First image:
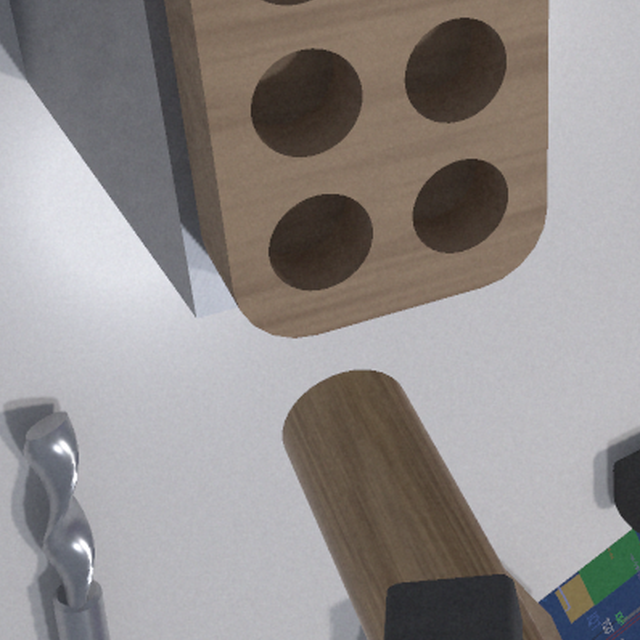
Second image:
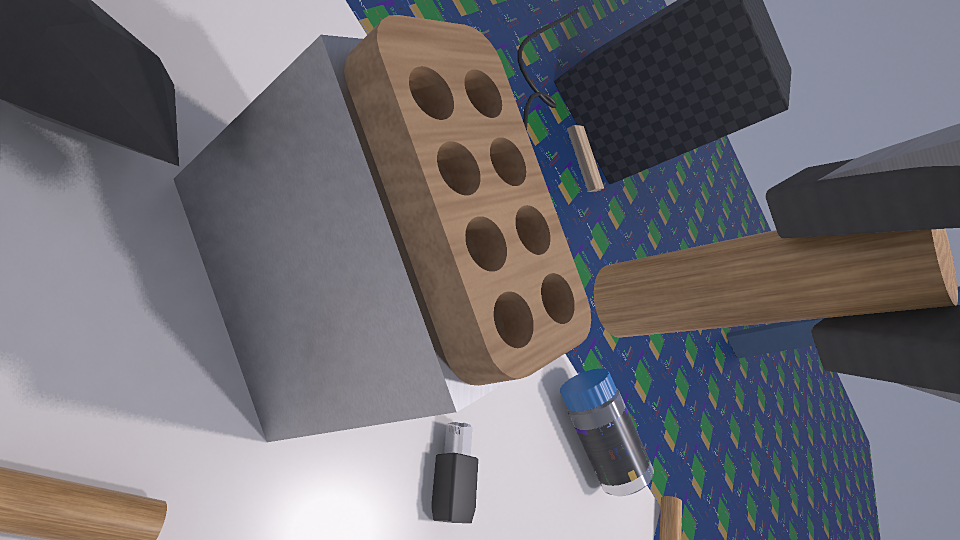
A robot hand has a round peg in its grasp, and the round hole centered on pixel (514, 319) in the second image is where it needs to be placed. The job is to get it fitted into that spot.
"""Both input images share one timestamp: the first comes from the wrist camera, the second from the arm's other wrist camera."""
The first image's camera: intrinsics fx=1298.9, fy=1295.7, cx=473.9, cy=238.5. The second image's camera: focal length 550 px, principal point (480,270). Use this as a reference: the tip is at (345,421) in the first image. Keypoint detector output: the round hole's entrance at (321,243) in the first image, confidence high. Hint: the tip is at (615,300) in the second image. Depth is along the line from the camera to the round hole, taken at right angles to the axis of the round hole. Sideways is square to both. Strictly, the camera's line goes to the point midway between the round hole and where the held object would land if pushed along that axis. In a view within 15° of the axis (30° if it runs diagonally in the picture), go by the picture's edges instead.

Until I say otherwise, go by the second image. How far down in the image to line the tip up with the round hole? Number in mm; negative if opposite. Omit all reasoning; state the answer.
-1.7
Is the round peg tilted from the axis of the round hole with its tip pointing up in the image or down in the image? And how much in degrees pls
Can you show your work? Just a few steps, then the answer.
Tip at (615,300)
50 mm back along its center line: (926,253)
If it were straight, that would be at (918,223)
The difference has a component of 31.0 px down in the image
At about 7.3 px/mm, that's 31.0 / 7.3 = 4.2 mm
Its back end leans asin(4.2 / 50) = 5° that way, so its tip points up in the image
Answer: up, 5°
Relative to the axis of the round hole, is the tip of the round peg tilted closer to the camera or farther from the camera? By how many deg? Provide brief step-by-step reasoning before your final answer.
Tip at (615,300)
50 mm back along its center line: (926,253)
If it were straight, that would be at (918,223)
The difference has a component of 1.4 px closer to the camera
At about 0.9 px/mm, that's 1.4 / 0.9 = 1.6 mm
Its back end leans asin(1.6 / 50) = 2° that way, so its tip points farther from the camera
Answer: farther, 2°
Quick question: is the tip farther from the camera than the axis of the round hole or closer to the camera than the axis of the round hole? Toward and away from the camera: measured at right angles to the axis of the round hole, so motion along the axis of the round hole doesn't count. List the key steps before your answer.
The second image: tip at (615,300), round hole at (514,319)
The first image: tip at (345,421), round hole at (321,243)
Let g be the gap along the axis, d the offset away from the second image's camera, and s the offset downward in the second image
s ≈ 1.7 mm
In the second image it looks 20.8 mm out along the axis: 0.75 g + 0.66 d - 0.01 s = 20.8
In the first image it looks -9.7 mm across the axis (right is positive): 0.84 d - 0.54 s = -9.7
Solving: g = 37.0 mm, d = -10.5 mm
Answer: closer
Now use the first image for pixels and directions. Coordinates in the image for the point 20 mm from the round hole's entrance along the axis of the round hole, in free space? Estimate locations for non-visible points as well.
(375,317)
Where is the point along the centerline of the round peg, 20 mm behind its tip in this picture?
(408,548)
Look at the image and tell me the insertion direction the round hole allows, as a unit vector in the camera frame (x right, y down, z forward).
[-0.43, -0.46, 0.77]
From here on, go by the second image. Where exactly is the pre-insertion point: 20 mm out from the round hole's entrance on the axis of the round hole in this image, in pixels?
(575,303)
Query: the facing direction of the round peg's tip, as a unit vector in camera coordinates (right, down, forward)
[-0.68, 0.17, 0.72]
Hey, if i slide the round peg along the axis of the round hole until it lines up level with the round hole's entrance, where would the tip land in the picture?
(489,333)
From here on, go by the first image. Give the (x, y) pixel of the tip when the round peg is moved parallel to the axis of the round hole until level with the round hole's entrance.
(248,264)
